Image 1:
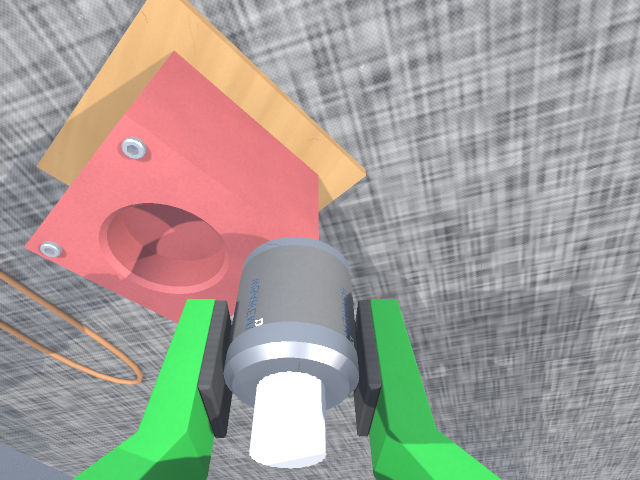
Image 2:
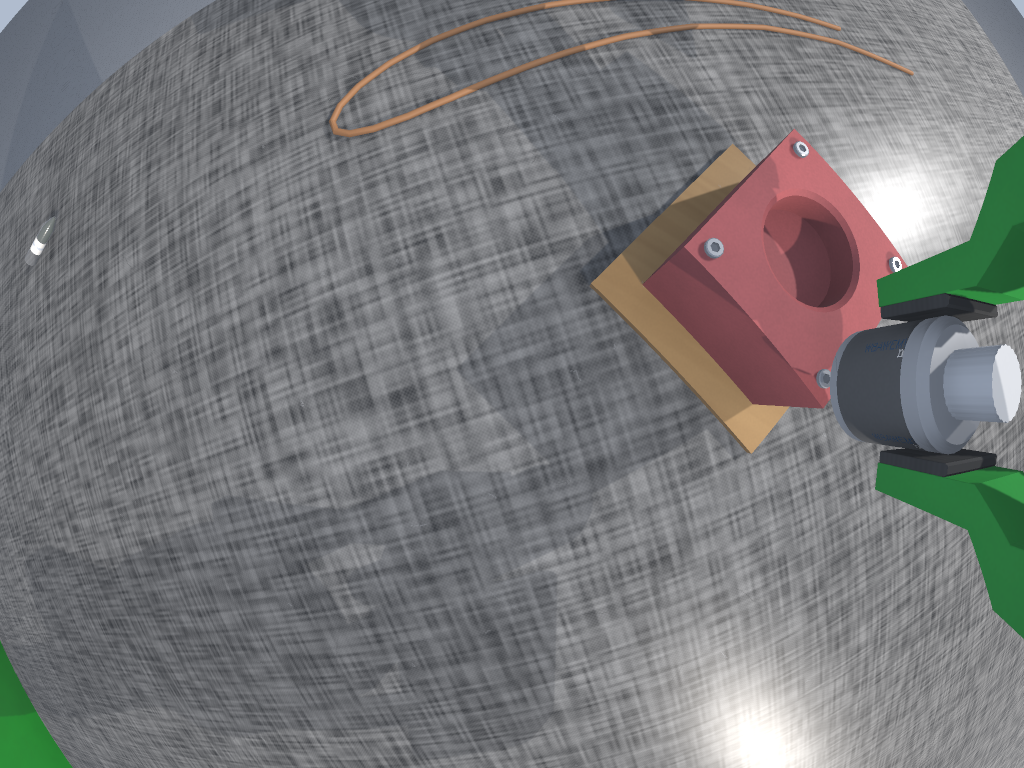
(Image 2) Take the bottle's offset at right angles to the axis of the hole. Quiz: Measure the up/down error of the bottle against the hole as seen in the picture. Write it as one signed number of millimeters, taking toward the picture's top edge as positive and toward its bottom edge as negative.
-37.4 mm
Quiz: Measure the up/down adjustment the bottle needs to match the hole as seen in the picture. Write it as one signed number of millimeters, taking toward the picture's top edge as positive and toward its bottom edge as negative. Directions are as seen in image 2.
+37.4 mm
